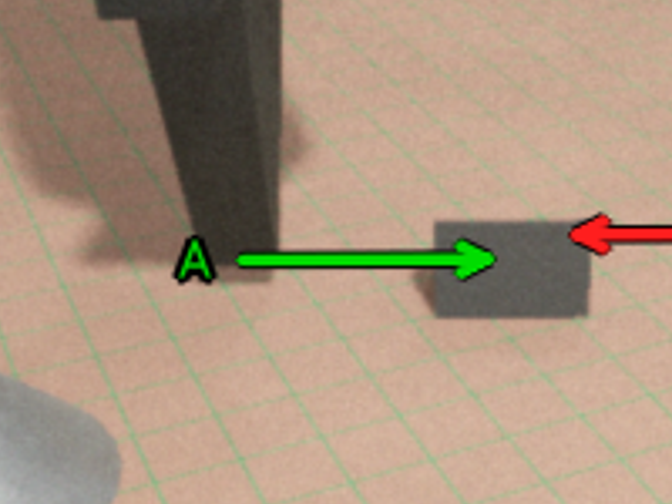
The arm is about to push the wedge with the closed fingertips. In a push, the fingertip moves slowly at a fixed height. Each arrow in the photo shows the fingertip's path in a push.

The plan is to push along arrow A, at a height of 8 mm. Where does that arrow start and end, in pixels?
From [242, 260] to [487, 259]

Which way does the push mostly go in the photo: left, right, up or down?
right

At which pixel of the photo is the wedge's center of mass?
[512, 257]

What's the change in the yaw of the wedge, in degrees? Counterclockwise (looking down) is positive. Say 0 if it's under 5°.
0
